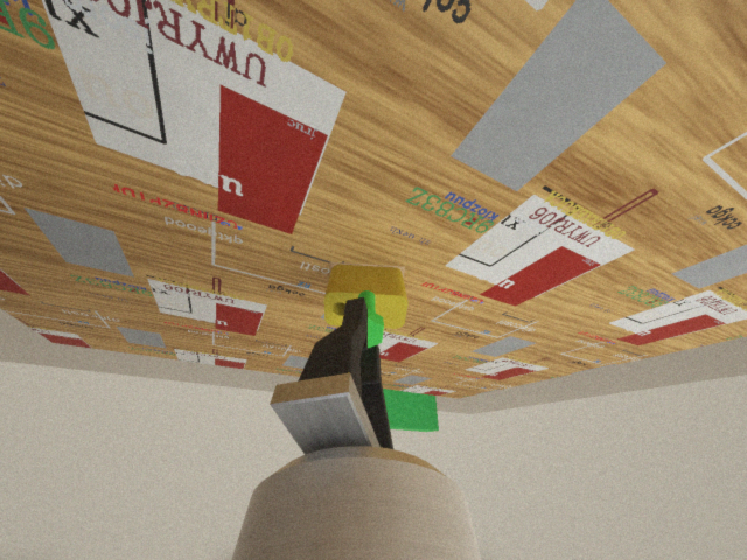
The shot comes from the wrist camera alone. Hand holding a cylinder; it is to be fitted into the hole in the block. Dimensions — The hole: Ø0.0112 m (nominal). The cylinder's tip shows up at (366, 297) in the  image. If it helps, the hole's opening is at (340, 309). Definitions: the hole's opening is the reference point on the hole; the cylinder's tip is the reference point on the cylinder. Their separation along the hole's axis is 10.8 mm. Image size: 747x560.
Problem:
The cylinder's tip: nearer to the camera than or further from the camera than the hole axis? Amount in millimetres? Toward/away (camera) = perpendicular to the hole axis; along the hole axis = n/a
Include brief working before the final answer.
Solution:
Tip at (366, 297), hole at (340, 309)
Gap along the axis ≈ 10.8 mm
Pushed straight in, it lands at (367, 288)
Its miss has a component of 23.2 px nearer to the camera
Scale that way ≈ 1.21 px/mm
Offset = 23.2 / 1.21 = 19.2 mm
So: Nearer, 19.2 mm
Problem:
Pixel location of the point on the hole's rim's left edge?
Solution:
(332, 308)
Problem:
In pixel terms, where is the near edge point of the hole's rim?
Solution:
(340, 302)
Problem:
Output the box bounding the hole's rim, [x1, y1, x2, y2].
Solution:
[332, 302, 348, 315]
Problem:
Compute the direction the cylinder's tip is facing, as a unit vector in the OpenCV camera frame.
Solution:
[0.01, -0.47, 0.88]
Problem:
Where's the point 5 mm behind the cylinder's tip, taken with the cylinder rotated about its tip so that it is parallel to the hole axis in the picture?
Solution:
(366, 302)
